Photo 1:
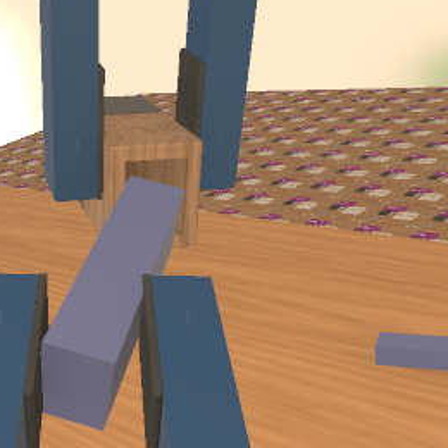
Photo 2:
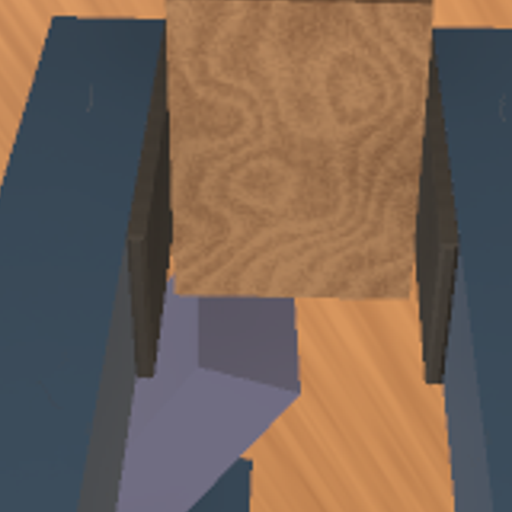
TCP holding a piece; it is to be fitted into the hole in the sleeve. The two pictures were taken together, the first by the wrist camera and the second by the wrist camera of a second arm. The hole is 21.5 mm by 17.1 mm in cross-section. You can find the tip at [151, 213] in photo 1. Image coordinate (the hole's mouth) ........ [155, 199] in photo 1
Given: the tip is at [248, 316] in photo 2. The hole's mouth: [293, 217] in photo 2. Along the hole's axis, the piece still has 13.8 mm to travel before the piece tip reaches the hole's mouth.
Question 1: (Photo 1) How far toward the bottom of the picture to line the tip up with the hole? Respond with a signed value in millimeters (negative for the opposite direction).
1.3
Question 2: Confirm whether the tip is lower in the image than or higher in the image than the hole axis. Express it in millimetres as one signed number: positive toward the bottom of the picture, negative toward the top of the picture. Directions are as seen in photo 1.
-1.3
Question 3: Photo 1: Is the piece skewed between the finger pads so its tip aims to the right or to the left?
Right
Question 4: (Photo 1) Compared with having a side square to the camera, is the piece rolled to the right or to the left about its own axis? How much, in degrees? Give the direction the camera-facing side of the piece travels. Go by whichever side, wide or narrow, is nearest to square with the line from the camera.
11.3° left
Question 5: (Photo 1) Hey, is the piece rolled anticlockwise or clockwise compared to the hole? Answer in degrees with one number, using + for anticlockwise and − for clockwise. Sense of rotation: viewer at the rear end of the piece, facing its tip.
-7.2
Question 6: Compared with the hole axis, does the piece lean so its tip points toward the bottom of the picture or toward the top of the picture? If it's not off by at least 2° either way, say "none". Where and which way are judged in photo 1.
Up
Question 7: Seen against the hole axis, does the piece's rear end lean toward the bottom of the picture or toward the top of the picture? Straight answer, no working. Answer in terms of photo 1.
Down
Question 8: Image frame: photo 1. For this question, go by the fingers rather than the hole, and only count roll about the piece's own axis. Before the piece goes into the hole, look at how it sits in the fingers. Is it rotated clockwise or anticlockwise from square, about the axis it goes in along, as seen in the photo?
It's rotated clockwise from square.
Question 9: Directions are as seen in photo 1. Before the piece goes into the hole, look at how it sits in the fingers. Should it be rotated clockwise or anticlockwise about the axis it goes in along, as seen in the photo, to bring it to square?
It should be rotated anticlockwise.
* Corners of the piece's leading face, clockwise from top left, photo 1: [130, 175], [184, 189], [171, 250], [120, 236]
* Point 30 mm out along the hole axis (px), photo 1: [192, 241]
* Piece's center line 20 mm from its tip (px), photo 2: [174, 401]
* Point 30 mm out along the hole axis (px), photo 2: [288, 409]
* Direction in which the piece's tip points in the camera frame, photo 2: [0.50, -0.64, -0.59]
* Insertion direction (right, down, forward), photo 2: [0.03, -0.86, -0.51]
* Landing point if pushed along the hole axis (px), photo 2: [248, 223]
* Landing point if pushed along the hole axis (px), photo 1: [136, 196]
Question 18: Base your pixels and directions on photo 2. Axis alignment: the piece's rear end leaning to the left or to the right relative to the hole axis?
Left
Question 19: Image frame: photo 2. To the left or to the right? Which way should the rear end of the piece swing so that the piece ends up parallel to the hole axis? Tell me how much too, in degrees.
28.1° right
